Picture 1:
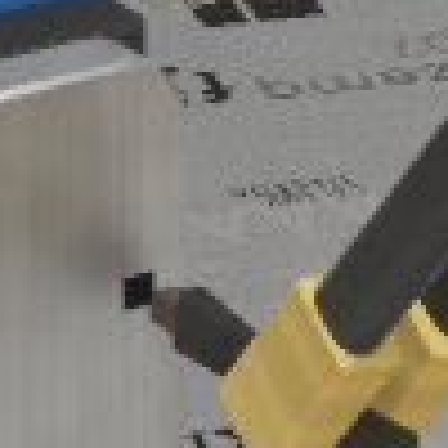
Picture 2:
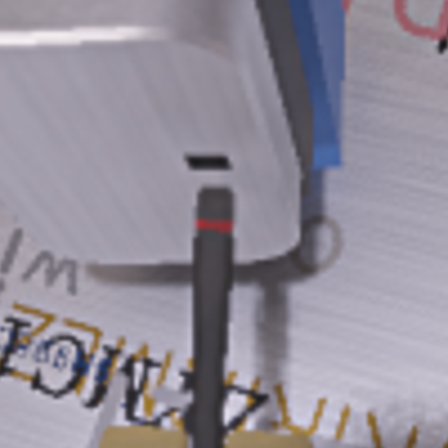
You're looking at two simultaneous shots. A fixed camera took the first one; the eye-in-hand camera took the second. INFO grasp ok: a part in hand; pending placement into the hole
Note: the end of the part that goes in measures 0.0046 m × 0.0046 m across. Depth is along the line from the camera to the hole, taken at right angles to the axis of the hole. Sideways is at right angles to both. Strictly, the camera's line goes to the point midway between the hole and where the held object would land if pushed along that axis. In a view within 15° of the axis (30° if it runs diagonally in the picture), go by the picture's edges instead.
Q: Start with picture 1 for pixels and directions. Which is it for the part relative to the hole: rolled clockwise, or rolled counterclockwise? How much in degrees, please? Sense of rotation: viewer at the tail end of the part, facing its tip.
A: Hard to tell from this view: probably between 33° clockwise and 0°. I'd look again from closer, or from another side.
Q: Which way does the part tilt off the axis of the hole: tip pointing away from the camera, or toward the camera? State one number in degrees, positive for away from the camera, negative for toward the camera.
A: 0
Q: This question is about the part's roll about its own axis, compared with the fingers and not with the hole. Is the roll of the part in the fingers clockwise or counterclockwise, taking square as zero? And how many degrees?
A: Hard to tell from this view: probably between 7° clockwise and 26° counterclockwise. A closer look or another angle would help.
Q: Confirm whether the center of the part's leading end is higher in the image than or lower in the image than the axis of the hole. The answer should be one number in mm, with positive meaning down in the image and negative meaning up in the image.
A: -0.9
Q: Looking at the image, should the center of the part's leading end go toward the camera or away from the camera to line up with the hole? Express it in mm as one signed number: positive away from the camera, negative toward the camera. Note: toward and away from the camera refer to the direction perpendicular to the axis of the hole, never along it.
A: -0.7
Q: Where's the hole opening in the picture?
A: [138, 291]
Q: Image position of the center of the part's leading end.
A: [160, 298]
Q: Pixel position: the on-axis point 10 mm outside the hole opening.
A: [179, 320]
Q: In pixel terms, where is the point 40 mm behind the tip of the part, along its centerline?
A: [337, 423]
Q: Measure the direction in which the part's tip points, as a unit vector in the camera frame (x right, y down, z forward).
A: [-0.46, -0.26, 0.85]
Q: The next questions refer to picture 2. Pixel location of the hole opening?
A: [208, 162]
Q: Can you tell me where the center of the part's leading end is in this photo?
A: [216, 190]
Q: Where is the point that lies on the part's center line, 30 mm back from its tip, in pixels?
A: [207, 436]
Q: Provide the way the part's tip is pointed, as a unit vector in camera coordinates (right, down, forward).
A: [0.05, -0.96, 0.26]
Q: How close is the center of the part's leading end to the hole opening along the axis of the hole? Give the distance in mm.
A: 3.8 mm
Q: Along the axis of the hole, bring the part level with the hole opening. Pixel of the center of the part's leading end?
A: [217, 161]
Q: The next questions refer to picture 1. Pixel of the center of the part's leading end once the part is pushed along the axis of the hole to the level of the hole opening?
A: [145, 288]
